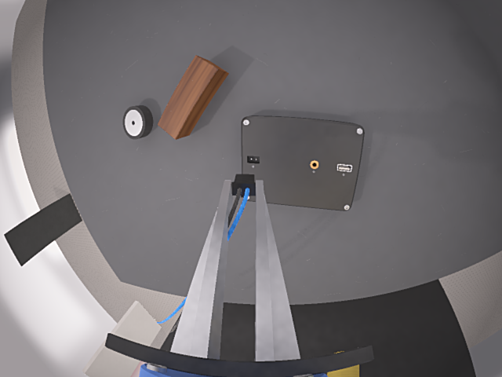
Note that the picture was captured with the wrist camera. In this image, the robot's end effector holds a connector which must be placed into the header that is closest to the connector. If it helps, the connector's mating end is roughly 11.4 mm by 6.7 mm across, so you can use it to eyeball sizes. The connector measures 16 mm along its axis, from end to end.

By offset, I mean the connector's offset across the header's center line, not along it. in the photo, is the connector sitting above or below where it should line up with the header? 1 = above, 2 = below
1

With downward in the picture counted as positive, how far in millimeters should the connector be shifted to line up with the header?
+4 mm

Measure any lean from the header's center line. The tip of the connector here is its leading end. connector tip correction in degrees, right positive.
13

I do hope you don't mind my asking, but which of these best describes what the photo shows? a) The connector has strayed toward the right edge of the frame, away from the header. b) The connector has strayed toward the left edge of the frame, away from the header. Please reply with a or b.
a

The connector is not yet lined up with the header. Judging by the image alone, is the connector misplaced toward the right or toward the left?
Toward the right

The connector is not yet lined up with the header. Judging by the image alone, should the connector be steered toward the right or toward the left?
Toward the left
